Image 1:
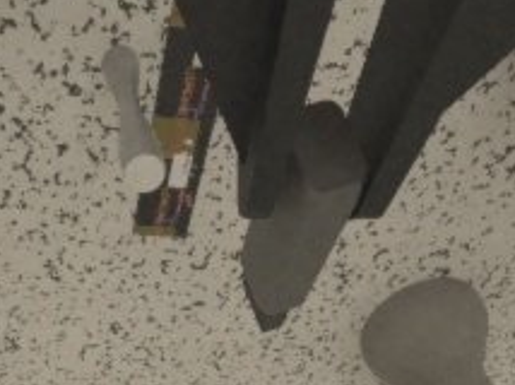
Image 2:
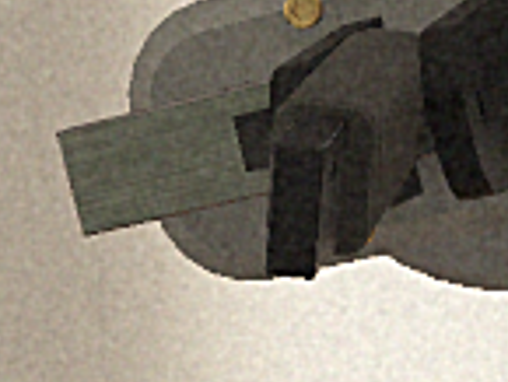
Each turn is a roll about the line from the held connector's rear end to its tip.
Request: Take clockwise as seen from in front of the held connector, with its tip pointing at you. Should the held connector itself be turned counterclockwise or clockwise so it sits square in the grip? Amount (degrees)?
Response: counterclockwise, 19.7°

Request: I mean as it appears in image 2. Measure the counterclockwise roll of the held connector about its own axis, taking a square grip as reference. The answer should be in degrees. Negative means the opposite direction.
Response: -19.7

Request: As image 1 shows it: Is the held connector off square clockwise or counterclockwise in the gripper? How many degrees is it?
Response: counterclockwise, 19.7°

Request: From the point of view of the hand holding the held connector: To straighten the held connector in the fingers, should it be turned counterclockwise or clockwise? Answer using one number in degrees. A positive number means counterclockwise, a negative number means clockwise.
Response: -19.7
